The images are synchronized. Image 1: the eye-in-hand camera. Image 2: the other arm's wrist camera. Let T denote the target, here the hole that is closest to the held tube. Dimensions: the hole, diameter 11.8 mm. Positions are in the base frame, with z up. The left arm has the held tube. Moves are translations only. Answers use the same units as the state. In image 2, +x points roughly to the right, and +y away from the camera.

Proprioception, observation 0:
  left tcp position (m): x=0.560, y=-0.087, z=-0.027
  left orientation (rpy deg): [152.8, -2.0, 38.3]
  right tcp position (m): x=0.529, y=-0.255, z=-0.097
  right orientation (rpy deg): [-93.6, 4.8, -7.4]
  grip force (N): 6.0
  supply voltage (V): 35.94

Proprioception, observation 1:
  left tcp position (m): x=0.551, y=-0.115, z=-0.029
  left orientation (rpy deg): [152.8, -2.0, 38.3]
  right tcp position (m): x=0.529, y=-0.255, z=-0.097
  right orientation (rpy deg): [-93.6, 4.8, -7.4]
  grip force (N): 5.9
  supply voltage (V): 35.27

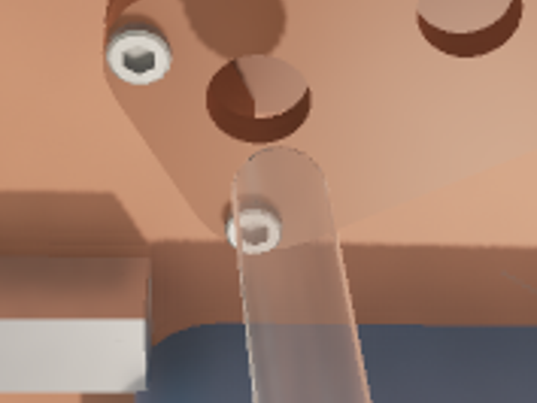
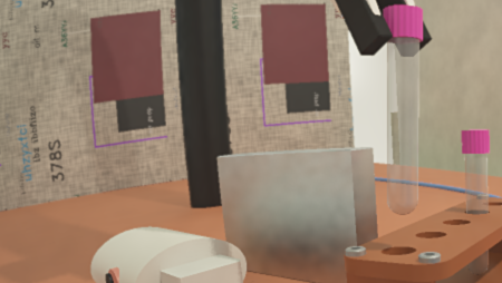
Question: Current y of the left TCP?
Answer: -0.115 m
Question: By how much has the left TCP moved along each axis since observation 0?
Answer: x=-0.009, y=-0.028, z=-0.002
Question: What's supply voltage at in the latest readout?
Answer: 35.27 V
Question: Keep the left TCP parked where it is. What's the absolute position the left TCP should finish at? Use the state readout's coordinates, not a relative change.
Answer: x=0.551, y=-0.115, z=-0.029
